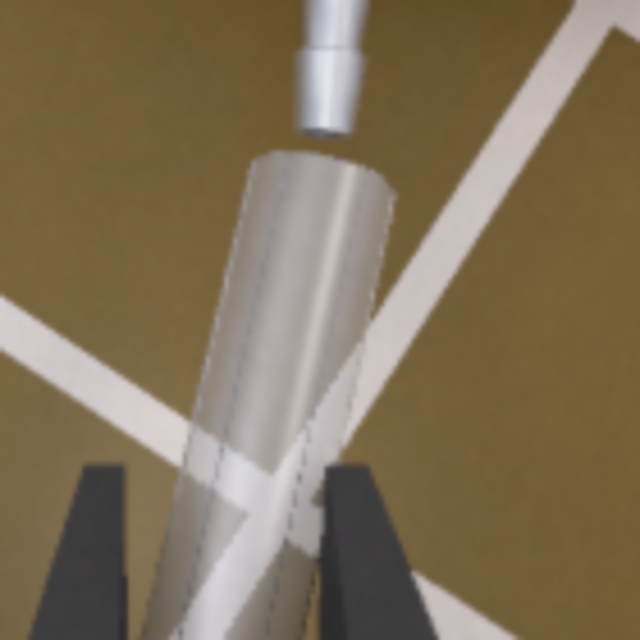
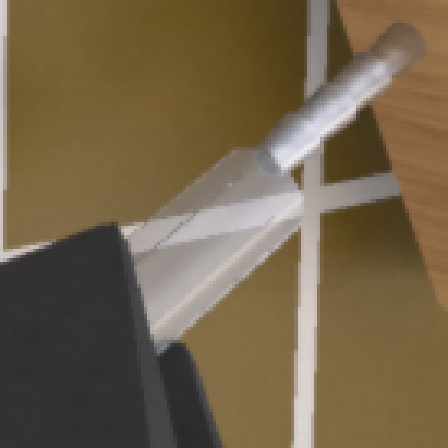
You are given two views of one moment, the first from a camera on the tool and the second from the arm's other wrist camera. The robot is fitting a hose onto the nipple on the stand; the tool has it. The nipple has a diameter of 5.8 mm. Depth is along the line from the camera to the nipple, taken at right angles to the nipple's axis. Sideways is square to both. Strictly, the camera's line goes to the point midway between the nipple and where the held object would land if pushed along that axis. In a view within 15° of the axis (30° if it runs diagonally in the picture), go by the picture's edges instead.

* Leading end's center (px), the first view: [323, 177]
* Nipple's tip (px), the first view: [324, 134]
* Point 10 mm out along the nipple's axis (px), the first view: [312, 259]
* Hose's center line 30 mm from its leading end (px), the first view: [239, 559]
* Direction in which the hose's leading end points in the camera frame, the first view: [0.23, -0.91, 0.35]
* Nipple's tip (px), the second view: [266, 164]
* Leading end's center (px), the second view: [263, 190]
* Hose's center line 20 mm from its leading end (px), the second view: [154, 284]
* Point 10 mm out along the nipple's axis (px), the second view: [209, 214]
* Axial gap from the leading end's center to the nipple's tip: 4.0 mm
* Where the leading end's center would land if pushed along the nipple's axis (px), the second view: [286, 170]
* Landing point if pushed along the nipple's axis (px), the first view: [328, 126]
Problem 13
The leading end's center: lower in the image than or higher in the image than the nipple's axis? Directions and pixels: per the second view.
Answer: Lower
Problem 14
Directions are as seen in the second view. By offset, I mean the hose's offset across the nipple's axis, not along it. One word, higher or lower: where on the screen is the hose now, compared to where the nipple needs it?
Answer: lower
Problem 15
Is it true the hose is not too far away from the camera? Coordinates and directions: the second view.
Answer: Yes
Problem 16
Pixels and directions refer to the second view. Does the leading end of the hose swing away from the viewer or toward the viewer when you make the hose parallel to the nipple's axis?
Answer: Toward
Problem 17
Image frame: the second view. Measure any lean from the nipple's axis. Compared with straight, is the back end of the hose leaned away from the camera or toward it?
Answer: Toward the camera
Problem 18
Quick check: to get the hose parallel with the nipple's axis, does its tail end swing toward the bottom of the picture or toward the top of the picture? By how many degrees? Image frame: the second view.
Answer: Down, 1°
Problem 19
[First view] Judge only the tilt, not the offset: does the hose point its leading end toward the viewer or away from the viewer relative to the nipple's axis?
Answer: Away
